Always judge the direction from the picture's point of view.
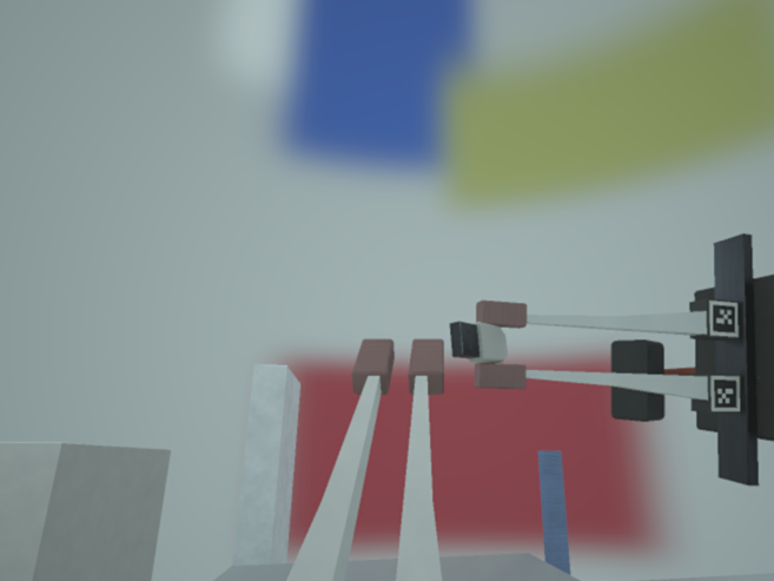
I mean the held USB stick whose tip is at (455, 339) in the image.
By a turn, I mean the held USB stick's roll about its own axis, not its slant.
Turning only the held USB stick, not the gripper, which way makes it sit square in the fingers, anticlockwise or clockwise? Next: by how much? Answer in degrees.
8 degrees clockwise
